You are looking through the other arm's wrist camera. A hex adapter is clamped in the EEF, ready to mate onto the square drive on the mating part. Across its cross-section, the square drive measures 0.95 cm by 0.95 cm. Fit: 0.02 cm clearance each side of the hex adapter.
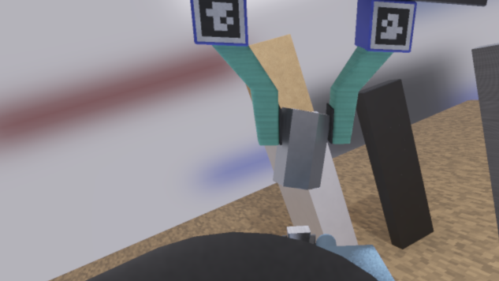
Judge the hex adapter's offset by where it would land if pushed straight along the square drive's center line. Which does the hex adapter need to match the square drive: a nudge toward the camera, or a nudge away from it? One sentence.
It needs a nudge away from the camera.

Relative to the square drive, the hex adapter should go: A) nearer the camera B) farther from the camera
B

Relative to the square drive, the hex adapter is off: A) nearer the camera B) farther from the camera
A

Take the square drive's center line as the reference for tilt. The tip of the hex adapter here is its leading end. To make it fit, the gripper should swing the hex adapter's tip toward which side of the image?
Right

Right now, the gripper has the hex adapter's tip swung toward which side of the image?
Left

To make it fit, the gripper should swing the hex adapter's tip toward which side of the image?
Right
